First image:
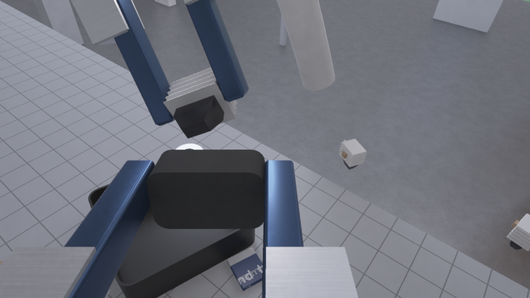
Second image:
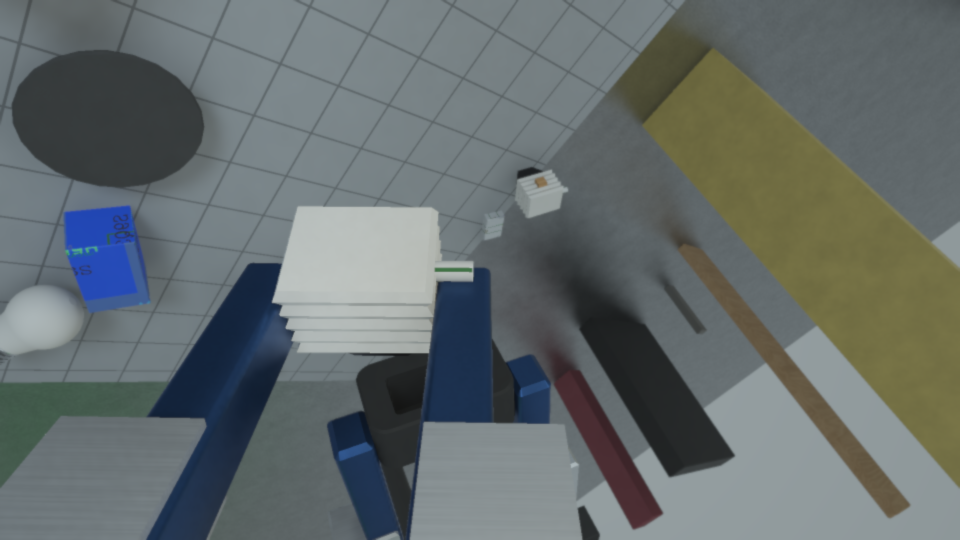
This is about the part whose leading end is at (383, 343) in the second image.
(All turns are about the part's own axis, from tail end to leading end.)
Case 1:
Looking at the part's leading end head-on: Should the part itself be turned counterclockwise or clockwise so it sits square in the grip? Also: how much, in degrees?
0°
